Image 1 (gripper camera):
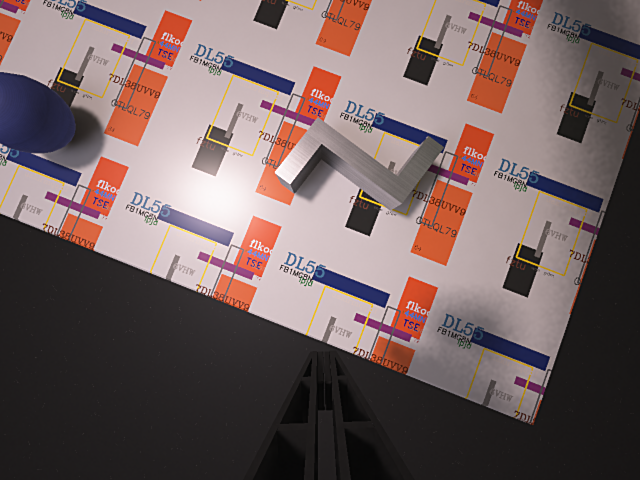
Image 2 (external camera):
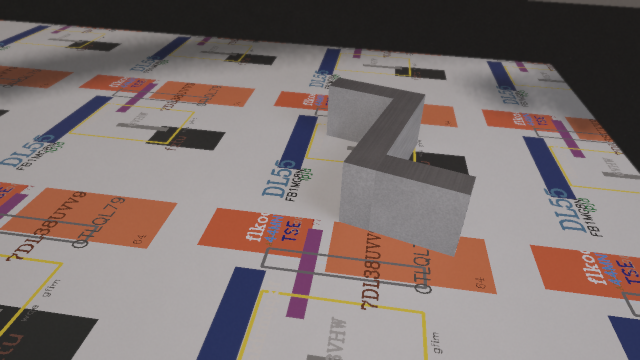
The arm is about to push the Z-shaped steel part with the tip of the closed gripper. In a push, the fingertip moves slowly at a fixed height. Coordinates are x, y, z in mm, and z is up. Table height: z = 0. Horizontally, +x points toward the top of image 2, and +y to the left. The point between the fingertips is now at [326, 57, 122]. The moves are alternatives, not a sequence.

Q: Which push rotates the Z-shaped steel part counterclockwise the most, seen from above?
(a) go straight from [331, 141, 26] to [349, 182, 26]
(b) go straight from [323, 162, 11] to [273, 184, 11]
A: (a)

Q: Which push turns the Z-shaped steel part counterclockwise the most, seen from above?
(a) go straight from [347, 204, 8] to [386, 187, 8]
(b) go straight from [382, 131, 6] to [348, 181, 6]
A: (b)

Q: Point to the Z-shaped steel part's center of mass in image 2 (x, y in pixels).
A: [386, 151]

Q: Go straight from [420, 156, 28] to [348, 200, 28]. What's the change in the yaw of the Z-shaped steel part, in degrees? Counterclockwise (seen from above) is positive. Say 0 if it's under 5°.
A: 21

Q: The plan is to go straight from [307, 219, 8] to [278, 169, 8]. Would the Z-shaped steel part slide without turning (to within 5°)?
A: No.

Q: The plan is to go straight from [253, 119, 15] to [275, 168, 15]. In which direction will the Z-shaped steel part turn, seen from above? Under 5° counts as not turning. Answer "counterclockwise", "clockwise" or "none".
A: clockwise
